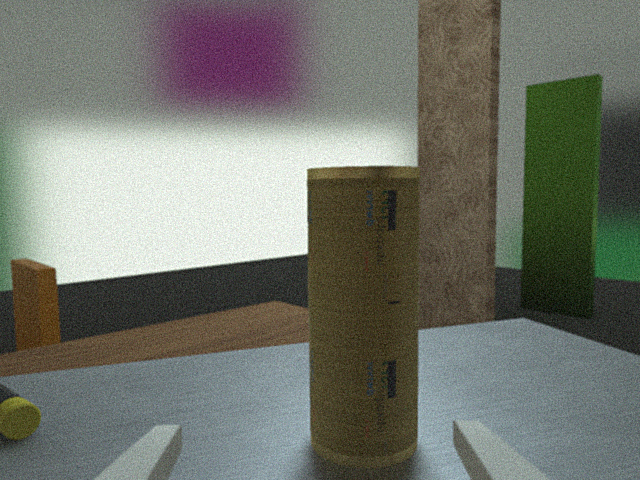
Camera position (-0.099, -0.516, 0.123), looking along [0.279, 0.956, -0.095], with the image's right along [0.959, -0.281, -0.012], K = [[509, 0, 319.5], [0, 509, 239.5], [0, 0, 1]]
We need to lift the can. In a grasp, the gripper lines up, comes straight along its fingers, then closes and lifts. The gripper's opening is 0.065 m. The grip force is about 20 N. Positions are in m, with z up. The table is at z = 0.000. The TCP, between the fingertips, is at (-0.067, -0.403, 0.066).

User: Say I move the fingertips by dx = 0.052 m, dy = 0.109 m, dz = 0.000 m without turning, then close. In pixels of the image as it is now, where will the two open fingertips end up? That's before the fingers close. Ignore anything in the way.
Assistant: (290, 314) and (427, 313)

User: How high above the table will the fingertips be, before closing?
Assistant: 0.065 m

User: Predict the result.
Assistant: It's held firmly, and lifts cleanly.

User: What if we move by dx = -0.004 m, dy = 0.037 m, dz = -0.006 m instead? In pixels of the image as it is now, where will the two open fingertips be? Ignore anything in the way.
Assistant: (165, 399) and (376, 396)

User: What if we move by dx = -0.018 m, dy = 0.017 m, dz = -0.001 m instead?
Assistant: (111, 421) and (359, 417)

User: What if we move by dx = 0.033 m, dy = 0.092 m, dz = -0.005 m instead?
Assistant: (256, 339) and (406, 337)

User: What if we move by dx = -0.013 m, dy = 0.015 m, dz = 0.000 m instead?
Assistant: (128, 417) and (378, 413)

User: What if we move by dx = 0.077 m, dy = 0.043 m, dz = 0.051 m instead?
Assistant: (398, 210) and (581, 208)

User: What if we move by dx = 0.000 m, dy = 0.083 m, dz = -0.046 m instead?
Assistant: (181, 450) and (342, 448)

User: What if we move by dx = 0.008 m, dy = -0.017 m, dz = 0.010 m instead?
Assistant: (222, 418) and (529, 413)
